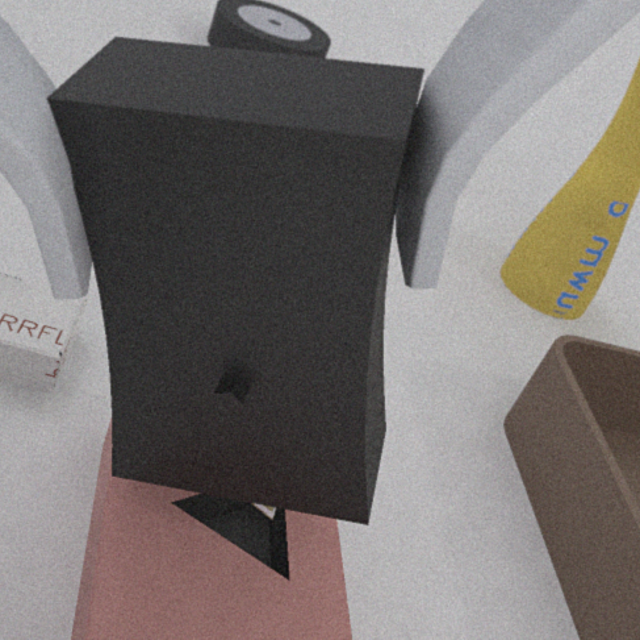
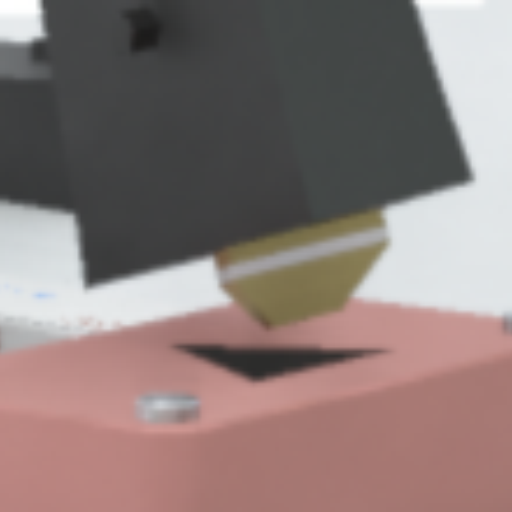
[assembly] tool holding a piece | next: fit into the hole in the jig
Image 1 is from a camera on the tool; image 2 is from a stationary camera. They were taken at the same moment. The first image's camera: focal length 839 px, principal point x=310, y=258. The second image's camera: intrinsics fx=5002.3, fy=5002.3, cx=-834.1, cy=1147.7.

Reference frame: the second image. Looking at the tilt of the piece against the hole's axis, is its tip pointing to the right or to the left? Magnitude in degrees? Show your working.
Tip at x=294, y=323
30 mm back along its center line: x=227, y=39
If it were straight, that would be at x=305, y=29
The difference has a component of 77.9 px to the left
At about 9.95 px/mm, that's 77.9 / 9.95 = 7.8 mm
Its top leans asin(7.8 / 30) = 15° that way, so its tip points to the right
Answer: right, 15 degrees

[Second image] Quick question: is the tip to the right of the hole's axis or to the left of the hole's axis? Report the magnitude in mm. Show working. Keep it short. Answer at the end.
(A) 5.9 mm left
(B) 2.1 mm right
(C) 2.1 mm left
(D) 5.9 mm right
Tip at x=294, y=323, hole at x=271, y=358
Gap along the axis ≈ 3.3 mm
Pushed straight in, it lands at x=293, y=354
Its miss has a component of 21.0 px to the right
Scale that way ≈ 9.83 px/mm
Offset = 21.0 / 9.83 = 2.1 mm
Answer: B

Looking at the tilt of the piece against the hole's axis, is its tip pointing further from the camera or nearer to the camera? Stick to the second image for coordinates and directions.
nearer

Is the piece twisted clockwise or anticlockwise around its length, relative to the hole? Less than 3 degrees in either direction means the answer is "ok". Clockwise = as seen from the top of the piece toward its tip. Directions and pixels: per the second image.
clockwise

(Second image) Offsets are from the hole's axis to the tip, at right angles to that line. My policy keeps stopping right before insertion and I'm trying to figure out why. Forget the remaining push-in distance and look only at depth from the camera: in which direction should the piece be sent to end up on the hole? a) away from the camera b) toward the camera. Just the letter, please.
b

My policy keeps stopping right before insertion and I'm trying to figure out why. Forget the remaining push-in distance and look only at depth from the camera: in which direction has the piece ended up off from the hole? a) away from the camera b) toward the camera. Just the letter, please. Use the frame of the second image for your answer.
a
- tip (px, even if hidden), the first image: x=254, y=487
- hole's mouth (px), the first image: x=248, y=515
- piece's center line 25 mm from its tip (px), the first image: x=252, y=382
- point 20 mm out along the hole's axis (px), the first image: x=284, y=435
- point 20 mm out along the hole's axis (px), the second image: x=279, y=164
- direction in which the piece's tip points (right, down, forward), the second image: [0.25, 0.96, 0.10]
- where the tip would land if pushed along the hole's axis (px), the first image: x=249, y=500

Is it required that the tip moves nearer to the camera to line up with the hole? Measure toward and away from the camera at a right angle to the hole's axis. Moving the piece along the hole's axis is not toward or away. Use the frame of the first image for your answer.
yes

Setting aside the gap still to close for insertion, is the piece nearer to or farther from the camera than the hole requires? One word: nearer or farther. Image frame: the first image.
farther
